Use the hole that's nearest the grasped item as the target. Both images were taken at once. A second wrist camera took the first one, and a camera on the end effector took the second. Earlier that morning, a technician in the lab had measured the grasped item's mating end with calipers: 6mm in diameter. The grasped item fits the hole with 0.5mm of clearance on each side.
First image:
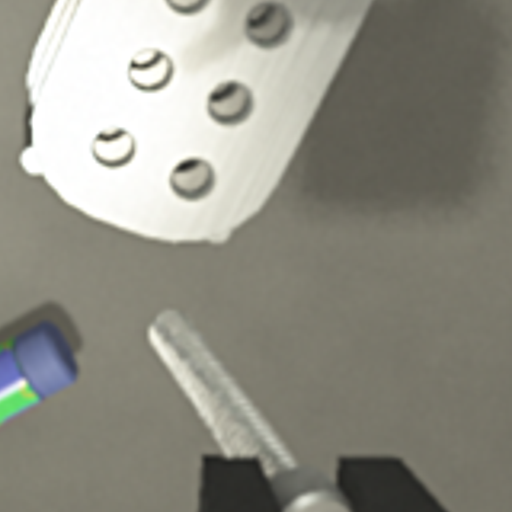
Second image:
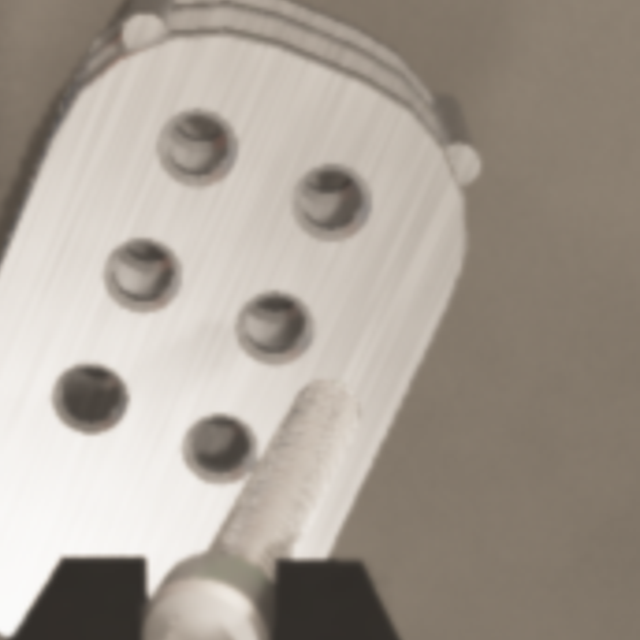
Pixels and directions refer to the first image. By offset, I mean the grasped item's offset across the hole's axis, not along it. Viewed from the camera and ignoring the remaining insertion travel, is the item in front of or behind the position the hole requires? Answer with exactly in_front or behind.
behind
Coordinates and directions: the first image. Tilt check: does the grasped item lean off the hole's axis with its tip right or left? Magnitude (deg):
left, 13°
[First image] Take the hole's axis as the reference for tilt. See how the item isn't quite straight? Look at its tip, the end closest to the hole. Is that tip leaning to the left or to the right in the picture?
Left
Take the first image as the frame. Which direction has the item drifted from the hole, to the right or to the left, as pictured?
It has drifted to the right.
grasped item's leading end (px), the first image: (168, 327)
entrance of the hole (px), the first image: (113, 147)
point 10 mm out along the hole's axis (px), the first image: (118, 167)
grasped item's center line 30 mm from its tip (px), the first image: (262, 458)
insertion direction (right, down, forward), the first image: [-0.02, -0.28, 0.96]
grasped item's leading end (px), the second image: (327, 409)
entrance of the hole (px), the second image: (331, 203)
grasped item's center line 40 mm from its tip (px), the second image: (211, 624)
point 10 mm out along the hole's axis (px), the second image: (334, 229)
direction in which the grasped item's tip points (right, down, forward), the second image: [0.23, -0.31, 0.92]
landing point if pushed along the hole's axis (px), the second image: (313, 192)
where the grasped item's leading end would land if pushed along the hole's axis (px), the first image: (125, 154)
